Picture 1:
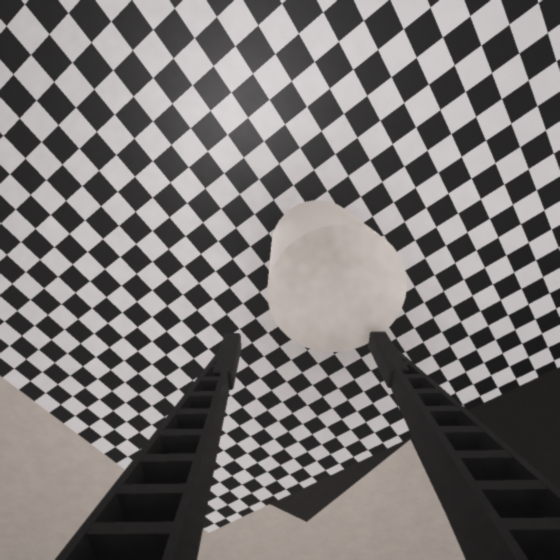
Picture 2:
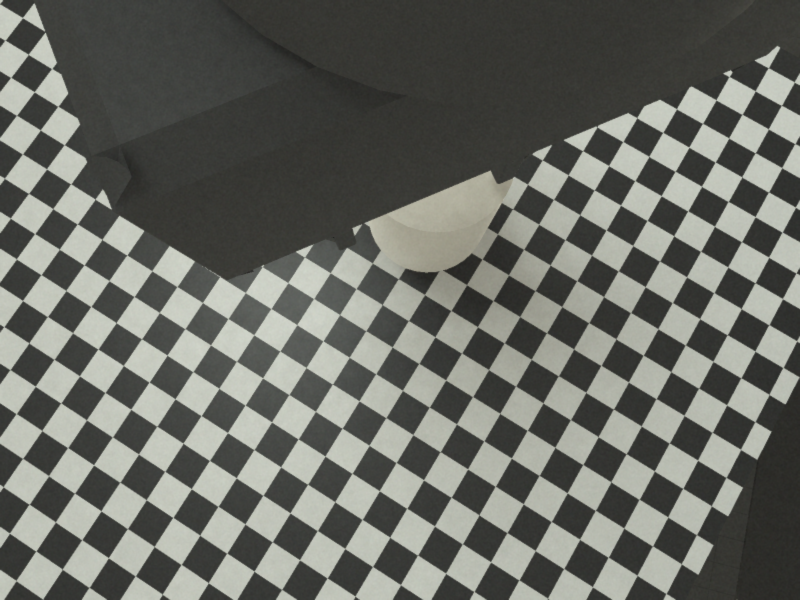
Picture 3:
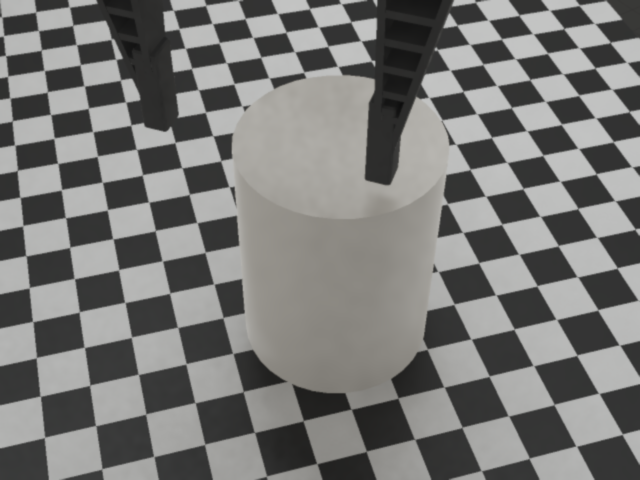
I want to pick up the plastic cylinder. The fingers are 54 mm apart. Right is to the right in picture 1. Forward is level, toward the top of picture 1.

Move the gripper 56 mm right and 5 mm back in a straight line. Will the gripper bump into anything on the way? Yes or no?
No
